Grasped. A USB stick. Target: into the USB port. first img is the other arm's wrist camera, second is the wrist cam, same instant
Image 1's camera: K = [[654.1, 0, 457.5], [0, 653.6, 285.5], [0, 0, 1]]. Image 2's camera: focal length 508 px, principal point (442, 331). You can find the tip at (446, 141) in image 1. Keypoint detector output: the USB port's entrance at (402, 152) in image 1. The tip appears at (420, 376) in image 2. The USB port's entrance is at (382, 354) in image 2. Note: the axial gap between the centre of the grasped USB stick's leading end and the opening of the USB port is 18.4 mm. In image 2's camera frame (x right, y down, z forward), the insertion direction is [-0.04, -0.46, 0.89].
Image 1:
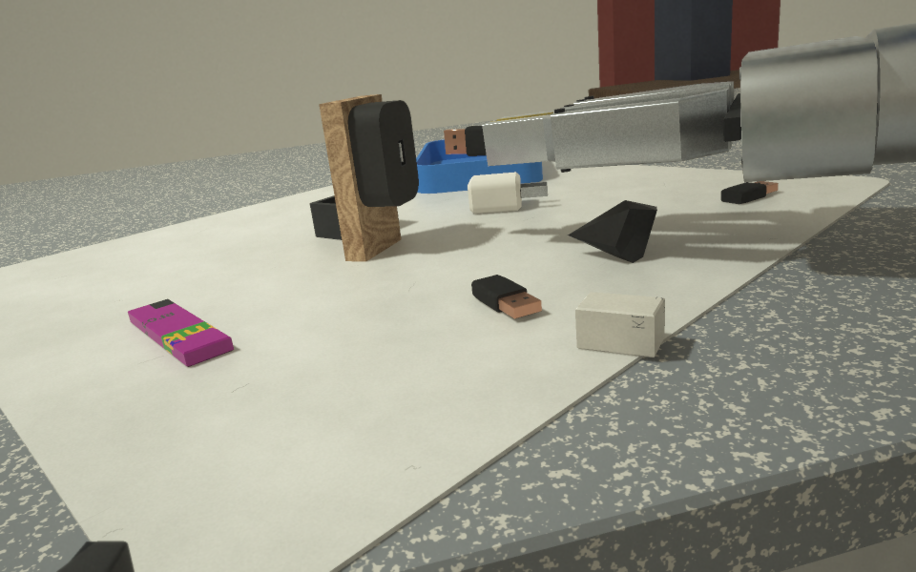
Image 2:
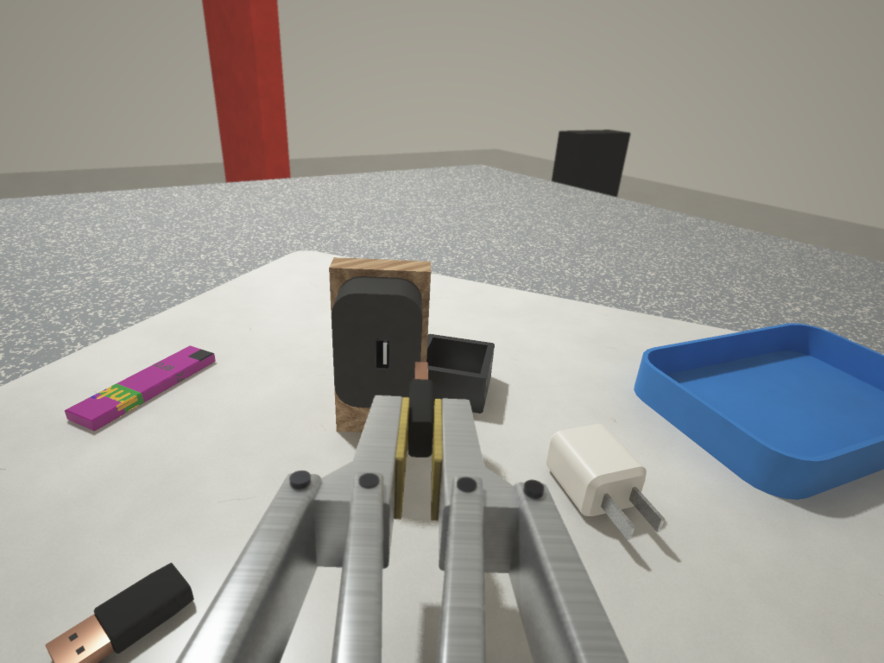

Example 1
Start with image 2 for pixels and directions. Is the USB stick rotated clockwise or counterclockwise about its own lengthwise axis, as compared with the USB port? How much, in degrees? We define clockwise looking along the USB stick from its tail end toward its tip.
0°
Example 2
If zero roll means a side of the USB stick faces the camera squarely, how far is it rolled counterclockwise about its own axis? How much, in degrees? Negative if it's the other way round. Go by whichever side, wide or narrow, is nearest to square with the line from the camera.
-3
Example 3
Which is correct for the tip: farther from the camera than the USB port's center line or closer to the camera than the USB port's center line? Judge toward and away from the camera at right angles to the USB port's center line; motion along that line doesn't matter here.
closer
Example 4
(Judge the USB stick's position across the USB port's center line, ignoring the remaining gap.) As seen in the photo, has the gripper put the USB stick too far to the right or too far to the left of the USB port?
It has put it too far to the right.
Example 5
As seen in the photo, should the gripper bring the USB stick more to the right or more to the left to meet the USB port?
It should bring it more to the left.
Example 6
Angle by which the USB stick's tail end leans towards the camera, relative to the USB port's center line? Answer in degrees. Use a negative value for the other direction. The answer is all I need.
-1
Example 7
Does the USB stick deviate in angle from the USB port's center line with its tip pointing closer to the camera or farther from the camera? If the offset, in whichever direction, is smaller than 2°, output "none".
none
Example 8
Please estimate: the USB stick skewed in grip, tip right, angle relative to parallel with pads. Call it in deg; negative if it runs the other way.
-2
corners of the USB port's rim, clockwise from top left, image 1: (398, 141), (402, 139), (405, 163), (401, 165)
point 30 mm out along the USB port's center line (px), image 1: (456, 150)
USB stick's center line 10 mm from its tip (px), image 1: (464, 141)
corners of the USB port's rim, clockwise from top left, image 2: (376, 340), (389, 340), (388, 368), (376, 368)
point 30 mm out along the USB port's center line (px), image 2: (376, 399)
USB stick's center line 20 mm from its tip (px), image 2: (420, 411)
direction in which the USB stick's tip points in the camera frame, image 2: [-0.04, -0.48, 0.88]
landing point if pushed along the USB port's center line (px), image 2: (420, 350)
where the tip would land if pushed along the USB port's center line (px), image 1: (414, 143)
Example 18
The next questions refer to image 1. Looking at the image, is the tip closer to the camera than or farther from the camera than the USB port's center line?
farther
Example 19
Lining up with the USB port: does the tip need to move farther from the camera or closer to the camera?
closer
